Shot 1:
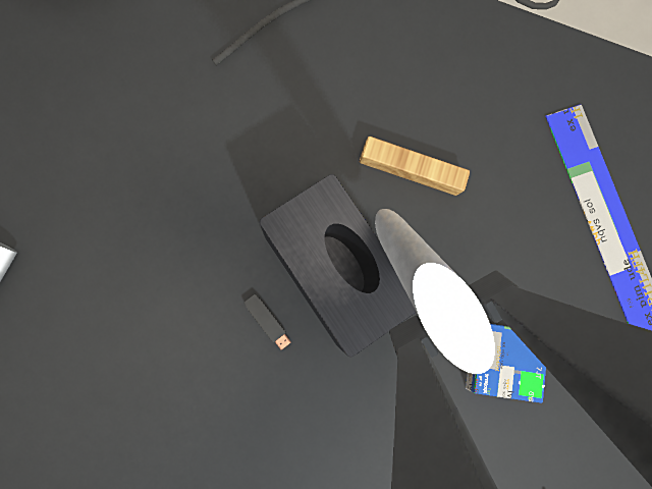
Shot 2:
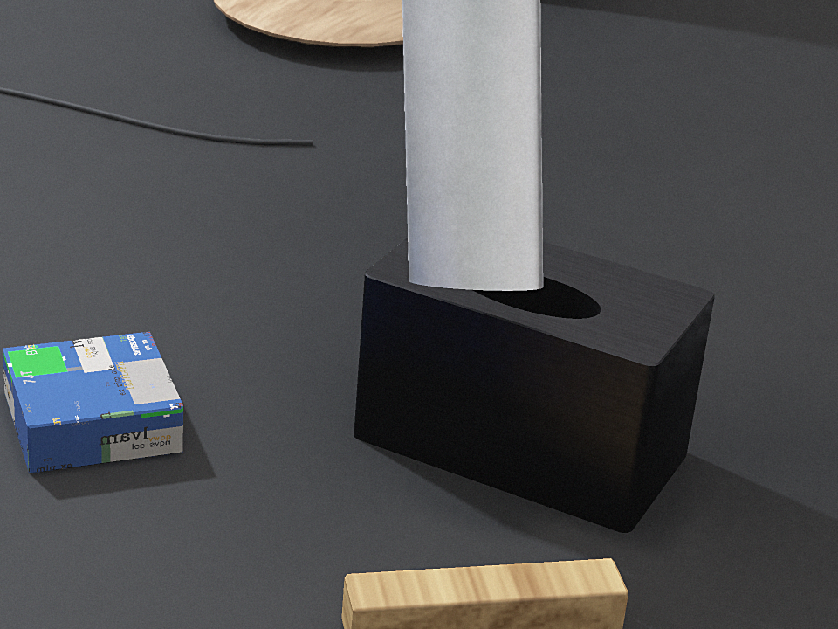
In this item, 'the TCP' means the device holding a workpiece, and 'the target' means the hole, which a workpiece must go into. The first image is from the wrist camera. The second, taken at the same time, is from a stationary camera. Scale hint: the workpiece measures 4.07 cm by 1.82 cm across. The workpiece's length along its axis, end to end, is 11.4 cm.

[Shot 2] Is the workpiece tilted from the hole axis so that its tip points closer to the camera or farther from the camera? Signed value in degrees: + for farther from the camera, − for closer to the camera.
-19
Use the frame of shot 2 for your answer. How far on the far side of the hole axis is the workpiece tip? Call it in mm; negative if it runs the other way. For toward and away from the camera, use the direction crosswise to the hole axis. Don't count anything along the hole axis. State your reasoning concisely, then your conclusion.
Tip at (474, 283), hole at (528, 291)
Gap along the axis ≈ 11.5 mm
Pushed straight in, it lands at (471, 319)
Its miss has a component of 34.3 px closer to the camera
Scale that way ≈ 1.7 px/mm
Offset = 34.3 / 1.7 = 20.2 mm
Answer: -20.2
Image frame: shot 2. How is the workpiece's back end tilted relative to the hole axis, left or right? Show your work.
Tip at (474, 283)
50 mm back along its center line: (471, 102)
If it were straight, that would be at (492, 117)
The difference has a component of 22.9 px left
At about 3.74 px/mm, that's 22.9 / 3.74 = 6.1 mm
Its back end leans asin(6.1 / 50) = 7° that way, so its tip points right
Answer: Left
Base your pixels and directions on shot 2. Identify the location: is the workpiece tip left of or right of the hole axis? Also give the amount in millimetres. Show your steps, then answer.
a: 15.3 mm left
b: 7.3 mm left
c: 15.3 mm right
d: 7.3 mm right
Tip at (474, 283), hole at (528, 291)
Gap along the axis ≈ 11.5 mm
Pushed straight in, it lands at (471, 319)
Its miss has a component of 53.7 px left
Scale that way ≈ 3.51 px/mm
Offset = 53.7 / 3.51 = 15.3 mm
Answer: a
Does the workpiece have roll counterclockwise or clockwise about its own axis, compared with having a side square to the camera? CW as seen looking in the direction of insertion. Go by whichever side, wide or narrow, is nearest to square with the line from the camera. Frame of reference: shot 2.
Clockwise
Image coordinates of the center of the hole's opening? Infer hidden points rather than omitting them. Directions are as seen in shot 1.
(352, 258)
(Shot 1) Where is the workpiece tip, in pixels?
(398, 241)
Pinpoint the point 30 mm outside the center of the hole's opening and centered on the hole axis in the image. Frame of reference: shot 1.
(360, 252)
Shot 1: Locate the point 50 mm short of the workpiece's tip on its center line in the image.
(415, 265)
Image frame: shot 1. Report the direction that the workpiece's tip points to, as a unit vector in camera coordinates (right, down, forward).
[0.00, -0.23, 0.97]
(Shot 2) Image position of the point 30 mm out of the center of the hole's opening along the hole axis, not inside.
(539, 198)
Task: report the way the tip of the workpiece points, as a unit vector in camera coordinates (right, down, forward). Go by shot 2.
[0.02, 0.98, 0.18]
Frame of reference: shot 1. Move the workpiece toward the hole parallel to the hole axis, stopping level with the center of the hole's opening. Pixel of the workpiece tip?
(394, 244)
